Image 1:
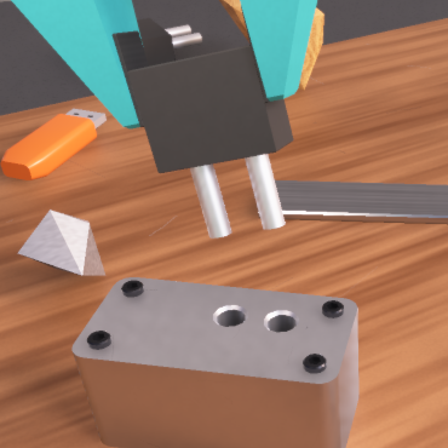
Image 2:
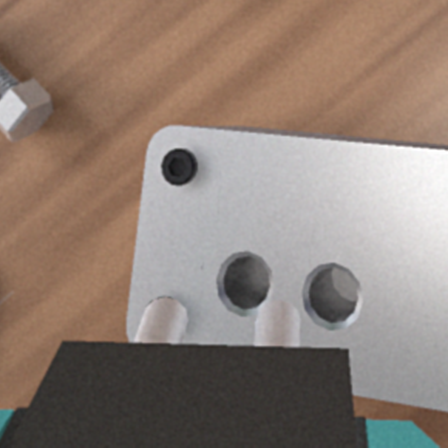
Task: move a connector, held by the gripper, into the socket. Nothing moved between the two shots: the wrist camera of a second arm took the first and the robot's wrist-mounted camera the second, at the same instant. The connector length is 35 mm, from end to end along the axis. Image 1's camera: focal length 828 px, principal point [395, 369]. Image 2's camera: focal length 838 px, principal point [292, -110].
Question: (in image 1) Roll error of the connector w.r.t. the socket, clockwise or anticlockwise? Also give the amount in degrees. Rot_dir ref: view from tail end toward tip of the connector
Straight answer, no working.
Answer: Anticlockwise, 1 degree
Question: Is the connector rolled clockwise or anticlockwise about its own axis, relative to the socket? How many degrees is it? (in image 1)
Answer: Anticlockwise, 1 degree
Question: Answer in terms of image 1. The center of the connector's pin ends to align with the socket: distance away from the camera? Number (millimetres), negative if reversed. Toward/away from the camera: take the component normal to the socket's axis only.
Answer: 1.2
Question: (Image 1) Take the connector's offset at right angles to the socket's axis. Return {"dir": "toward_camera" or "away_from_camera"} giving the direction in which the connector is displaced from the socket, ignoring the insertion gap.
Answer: {"dir": "toward_camera"}
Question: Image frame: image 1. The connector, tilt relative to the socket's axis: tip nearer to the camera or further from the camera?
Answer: Nearer
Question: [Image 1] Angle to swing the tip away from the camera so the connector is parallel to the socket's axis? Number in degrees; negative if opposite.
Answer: 20
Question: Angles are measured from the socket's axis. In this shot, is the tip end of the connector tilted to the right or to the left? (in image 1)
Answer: It's tilted to the right.
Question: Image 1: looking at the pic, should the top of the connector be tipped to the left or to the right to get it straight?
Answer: right
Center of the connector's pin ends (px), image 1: [247, 230]
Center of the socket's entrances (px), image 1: [255, 318]
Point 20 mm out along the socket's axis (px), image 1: [247, 244]
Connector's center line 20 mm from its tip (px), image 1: [221, 134]
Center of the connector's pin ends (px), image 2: [222, 320]
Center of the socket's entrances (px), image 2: [287, 289]
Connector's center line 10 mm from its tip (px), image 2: [211, 378]
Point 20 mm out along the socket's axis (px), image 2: [240, 323]
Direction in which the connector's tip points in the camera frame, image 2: [0.02, -0.03, 1.00]
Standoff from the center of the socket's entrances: 24.2 mm
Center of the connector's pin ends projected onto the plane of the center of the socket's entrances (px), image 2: [282, 281]
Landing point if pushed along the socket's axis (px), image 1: [258, 321]
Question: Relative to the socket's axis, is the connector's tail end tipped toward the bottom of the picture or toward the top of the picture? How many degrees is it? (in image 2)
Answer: Down, 17 degrees
